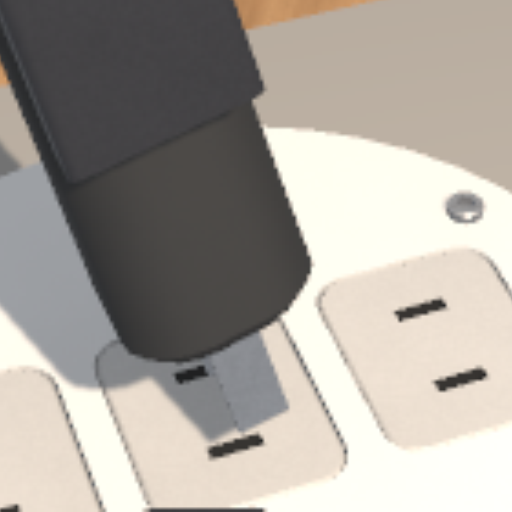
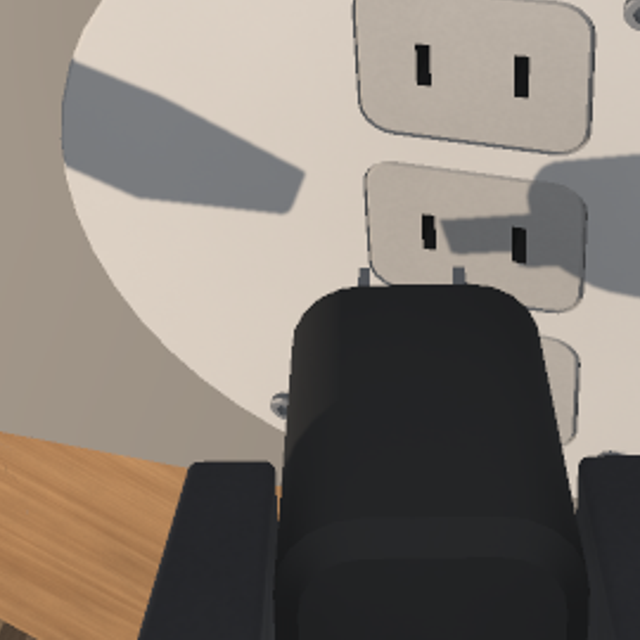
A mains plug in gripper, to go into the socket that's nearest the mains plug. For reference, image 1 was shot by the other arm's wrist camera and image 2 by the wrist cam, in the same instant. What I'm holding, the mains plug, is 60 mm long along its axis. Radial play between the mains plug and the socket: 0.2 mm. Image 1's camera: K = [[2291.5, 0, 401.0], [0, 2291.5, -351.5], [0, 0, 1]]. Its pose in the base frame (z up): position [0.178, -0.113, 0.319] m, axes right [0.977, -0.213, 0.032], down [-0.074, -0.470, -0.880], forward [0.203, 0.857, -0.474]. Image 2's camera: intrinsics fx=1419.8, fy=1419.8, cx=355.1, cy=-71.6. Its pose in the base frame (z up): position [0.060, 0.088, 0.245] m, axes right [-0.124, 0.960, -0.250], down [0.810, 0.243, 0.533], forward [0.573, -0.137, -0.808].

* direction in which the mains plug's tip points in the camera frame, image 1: [0.29, 0.90, 0.33]
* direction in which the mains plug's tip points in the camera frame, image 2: [0.00, -0.32, 0.95]
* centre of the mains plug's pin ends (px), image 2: [411, 285]
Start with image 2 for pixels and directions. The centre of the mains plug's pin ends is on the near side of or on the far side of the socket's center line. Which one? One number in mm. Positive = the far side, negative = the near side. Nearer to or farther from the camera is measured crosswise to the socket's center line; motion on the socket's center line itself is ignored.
2.8
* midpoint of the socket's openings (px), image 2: [473, 238]
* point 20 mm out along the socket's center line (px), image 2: [445, 350]
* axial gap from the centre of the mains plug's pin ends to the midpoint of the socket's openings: 9.0 mm
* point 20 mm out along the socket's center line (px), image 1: [217, 285]
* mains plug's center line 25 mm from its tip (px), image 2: [418, 403]
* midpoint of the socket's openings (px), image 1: [218, 408]
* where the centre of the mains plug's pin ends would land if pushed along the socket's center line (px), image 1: [247, 446]
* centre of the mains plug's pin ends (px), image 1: [247, 391]
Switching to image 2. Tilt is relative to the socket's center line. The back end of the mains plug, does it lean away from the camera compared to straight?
No
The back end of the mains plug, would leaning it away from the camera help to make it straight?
Yes
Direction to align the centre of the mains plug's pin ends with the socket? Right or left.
right
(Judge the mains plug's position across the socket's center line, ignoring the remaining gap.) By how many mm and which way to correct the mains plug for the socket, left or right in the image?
6.4 mm right
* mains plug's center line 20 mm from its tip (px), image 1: [193, 253]
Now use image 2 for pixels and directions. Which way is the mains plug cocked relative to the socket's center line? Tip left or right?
left
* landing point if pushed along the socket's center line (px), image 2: [425, 238]
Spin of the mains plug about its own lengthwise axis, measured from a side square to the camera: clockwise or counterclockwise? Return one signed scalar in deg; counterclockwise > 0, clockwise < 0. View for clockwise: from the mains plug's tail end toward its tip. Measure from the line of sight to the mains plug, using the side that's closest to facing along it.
-3
